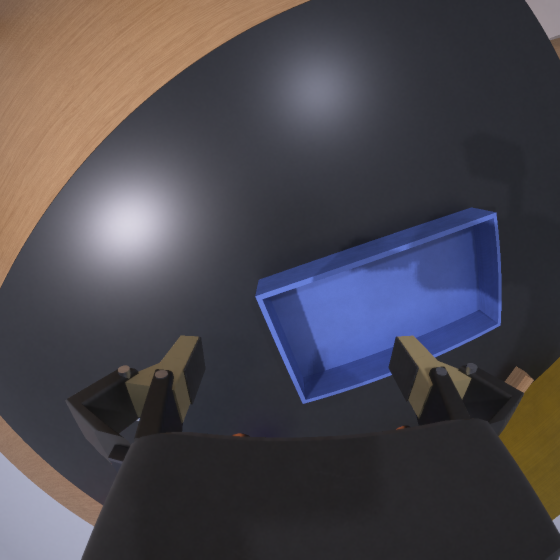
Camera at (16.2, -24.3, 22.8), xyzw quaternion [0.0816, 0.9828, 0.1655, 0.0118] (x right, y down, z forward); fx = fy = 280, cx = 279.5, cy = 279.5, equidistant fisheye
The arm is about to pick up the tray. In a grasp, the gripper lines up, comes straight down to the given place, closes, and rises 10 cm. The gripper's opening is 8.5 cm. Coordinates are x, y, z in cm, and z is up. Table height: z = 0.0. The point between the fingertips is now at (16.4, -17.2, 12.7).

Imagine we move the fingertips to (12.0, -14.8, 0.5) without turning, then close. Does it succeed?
No.
